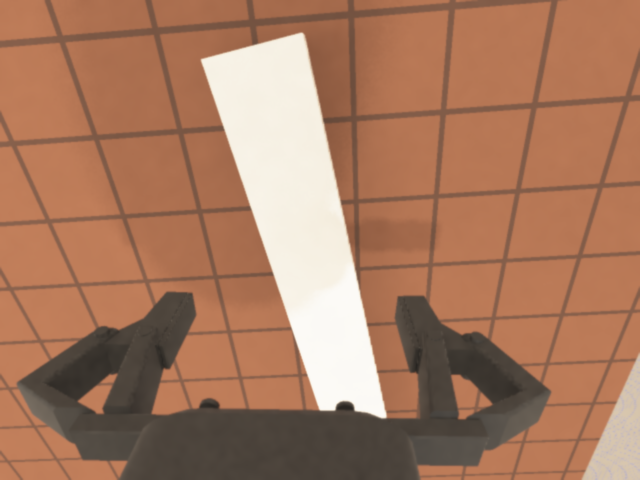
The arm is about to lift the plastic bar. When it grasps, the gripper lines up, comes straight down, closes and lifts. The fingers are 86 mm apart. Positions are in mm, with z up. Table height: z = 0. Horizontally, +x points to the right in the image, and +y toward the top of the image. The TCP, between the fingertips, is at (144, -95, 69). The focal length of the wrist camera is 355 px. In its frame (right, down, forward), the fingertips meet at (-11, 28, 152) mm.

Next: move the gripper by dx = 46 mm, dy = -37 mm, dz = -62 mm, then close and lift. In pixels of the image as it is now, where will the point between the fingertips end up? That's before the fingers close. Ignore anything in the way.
(376, 291)

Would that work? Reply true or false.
false

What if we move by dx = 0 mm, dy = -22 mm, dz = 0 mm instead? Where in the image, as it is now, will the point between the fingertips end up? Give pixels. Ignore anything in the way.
(297, 344)

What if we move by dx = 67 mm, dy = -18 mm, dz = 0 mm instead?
(444, 338)

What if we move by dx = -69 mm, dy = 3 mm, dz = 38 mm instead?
(77, 368)

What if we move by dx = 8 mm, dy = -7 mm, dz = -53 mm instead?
(316, 257)

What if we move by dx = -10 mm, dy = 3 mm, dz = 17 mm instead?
(266, 327)

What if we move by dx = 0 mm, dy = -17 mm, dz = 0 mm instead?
(296, 335)

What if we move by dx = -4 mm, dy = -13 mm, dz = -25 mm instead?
(291, 294)

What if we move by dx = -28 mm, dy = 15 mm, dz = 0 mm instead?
(226, 275)
